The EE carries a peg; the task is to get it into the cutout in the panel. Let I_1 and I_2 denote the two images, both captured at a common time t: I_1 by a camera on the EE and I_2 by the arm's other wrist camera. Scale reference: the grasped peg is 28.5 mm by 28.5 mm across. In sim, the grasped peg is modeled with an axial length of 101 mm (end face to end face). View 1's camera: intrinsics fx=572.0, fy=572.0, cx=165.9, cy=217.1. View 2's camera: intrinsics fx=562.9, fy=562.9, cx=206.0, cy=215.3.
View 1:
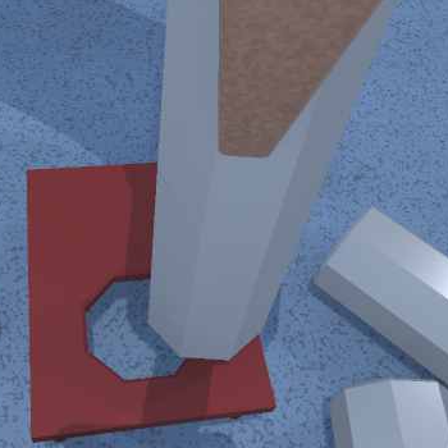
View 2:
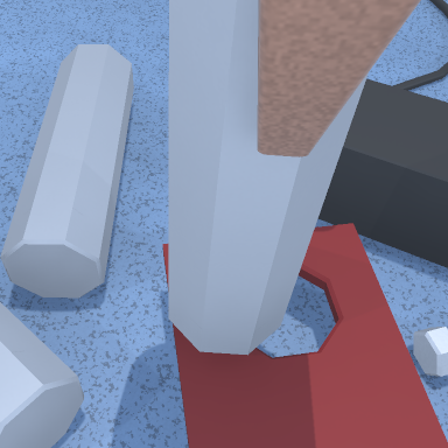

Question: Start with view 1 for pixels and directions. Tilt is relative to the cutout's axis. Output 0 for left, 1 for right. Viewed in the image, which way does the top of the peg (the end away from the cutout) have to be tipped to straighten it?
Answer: 1
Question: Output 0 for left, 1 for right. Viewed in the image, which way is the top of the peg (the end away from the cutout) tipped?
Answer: 0
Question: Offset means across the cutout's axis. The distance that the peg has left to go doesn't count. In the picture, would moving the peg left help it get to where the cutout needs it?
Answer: Yes
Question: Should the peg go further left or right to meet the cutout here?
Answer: left
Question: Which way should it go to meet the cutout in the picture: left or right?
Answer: Left
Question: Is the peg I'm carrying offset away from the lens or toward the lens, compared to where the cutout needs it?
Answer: It's offset away from the lens.
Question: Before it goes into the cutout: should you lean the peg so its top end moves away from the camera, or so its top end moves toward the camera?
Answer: toward
